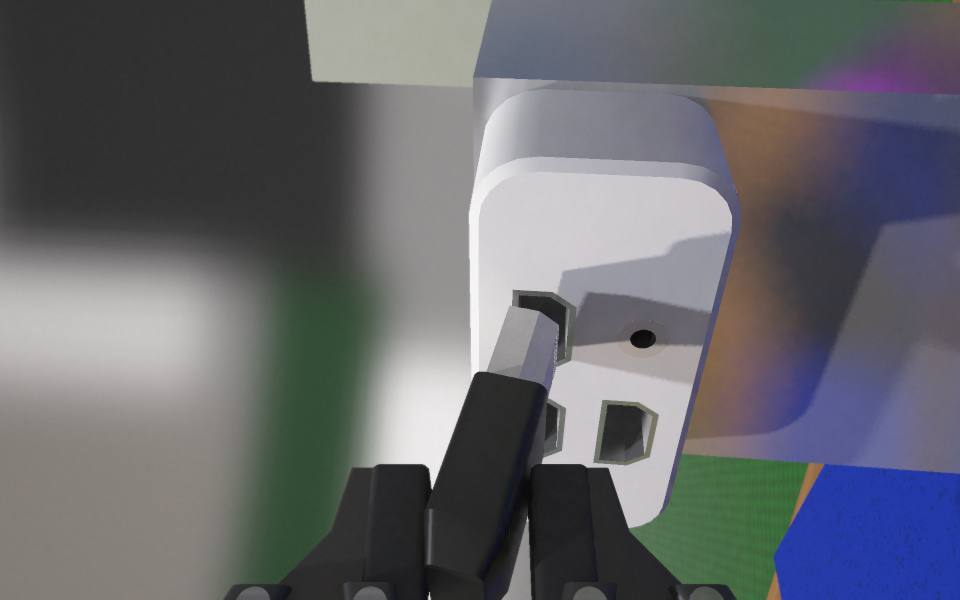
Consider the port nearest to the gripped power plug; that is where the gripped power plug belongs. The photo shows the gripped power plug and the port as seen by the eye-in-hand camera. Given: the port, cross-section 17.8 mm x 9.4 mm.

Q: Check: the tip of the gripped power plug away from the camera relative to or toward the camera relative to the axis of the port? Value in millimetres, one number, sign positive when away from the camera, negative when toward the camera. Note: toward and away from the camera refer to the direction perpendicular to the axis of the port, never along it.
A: -3.4
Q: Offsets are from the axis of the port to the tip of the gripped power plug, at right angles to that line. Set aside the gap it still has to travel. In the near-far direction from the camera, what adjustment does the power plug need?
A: Move it farther from the camera.
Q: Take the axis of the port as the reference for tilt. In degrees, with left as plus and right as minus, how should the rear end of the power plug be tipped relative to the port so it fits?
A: -11°
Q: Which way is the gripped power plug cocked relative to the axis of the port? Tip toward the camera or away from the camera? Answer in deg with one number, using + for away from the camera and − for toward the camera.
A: -7
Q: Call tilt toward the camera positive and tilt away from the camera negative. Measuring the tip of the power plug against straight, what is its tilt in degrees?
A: +7°
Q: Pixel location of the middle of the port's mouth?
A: (542, 332)
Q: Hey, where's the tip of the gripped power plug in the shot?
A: (533, 341)
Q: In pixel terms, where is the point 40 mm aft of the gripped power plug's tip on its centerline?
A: (470, 546)
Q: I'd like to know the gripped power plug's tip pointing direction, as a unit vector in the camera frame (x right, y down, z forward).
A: [0.27, -0.71, 0.65]
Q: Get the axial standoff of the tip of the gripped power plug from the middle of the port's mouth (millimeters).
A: 6.3 mm
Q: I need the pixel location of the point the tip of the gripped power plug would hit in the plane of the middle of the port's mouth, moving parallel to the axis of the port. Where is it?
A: (535, 318)
